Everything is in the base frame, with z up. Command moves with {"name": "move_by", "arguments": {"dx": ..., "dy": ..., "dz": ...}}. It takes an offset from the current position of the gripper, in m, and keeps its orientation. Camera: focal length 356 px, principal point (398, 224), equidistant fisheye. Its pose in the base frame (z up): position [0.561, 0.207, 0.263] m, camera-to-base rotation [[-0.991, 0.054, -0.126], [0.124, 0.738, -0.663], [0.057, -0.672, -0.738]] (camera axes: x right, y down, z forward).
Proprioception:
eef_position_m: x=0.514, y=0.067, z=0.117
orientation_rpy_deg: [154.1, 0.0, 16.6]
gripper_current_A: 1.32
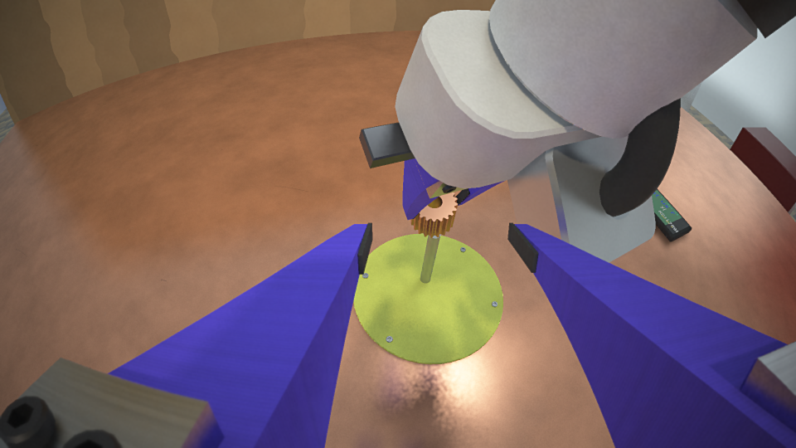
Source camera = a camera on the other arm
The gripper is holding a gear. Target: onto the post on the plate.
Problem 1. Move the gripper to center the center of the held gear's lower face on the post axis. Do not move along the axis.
{"name": "move_by", "arguments": {"dx": -0.007, "dy": -0.008, "dz": 0.000}}
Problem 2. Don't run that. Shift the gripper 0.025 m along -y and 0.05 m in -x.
{"name": "move_by", "arguments": {"dx": -0.050, "dy": -0.025, "dz": 0.000}}
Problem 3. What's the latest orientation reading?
[154.1, 0.0, 16.6]
